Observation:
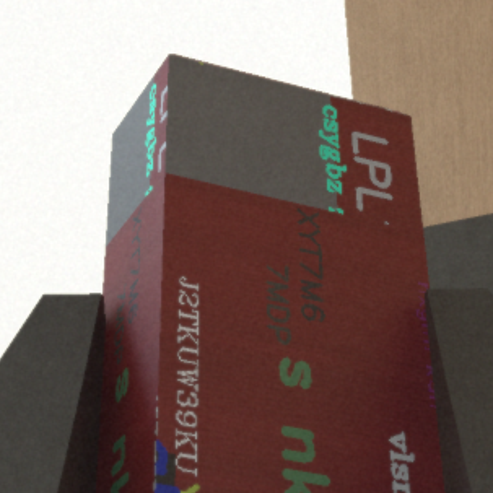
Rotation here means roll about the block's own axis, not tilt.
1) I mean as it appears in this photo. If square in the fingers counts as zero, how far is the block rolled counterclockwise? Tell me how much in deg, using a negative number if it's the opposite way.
-26.8
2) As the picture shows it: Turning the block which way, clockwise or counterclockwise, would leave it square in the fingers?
Counterclockwise
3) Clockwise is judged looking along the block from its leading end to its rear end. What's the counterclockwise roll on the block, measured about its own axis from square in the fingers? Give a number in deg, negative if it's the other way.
26.8
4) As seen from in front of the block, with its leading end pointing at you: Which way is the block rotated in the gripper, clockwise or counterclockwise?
Counterclockwise
